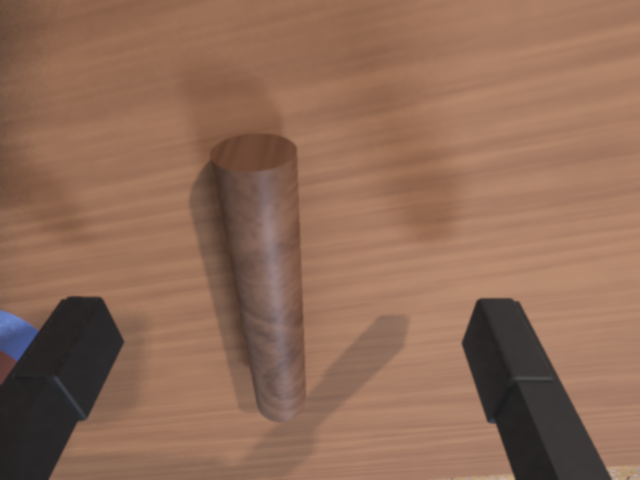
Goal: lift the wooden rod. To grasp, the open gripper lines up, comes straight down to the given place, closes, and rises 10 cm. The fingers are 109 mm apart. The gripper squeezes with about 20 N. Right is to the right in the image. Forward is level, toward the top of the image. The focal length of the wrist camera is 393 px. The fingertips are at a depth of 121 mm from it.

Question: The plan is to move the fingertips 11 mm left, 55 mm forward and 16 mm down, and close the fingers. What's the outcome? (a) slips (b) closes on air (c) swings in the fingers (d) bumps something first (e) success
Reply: e
